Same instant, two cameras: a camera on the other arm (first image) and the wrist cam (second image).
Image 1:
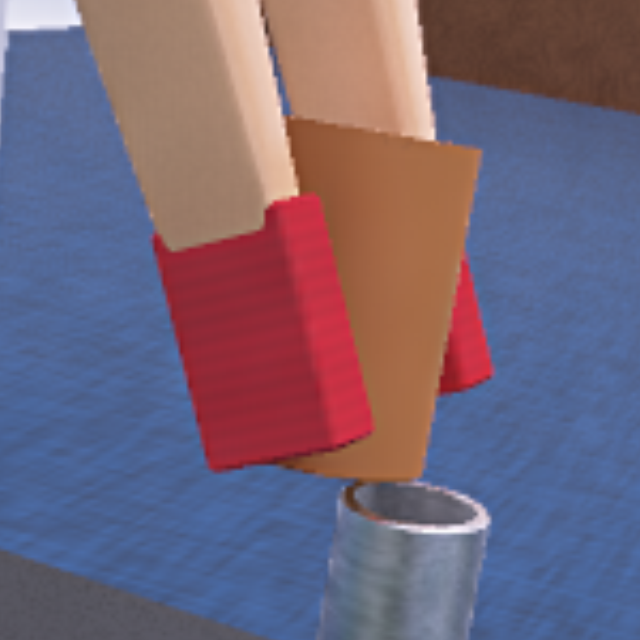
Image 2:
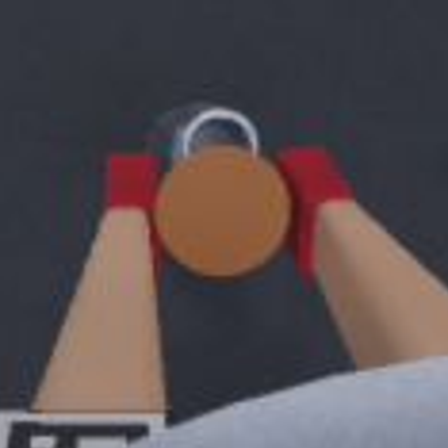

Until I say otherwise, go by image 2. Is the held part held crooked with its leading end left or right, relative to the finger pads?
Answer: right
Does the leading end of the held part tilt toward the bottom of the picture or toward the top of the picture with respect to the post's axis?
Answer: up
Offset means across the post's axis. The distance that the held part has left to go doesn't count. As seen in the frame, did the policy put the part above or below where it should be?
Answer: Below
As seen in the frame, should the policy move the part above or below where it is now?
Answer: Above
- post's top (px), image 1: [415, 503]
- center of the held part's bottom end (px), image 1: [322, 458]
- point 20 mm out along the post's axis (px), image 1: [451, 293]
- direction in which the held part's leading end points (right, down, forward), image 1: [-0.17, 0.97, 0.17]
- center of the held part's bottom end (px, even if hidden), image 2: [222, 202]
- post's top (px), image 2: [220, 147]
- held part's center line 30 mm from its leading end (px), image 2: [222, 210]
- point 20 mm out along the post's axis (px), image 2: [235, 140]
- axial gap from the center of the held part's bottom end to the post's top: 2 mm
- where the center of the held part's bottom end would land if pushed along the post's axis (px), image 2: [221, 202]
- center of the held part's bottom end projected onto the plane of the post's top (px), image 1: [319, 475]
